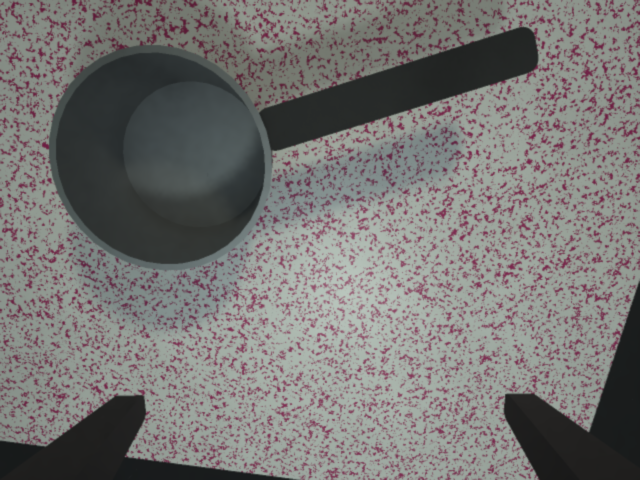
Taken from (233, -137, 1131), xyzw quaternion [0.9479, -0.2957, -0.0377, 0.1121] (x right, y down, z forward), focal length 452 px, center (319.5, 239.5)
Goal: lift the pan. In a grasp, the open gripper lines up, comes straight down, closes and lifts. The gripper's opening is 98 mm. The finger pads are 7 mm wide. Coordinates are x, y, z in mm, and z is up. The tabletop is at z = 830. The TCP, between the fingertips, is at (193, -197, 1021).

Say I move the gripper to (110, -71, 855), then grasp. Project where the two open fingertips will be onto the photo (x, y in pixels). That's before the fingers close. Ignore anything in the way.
(11, 158) and (173, 157)

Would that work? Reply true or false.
true
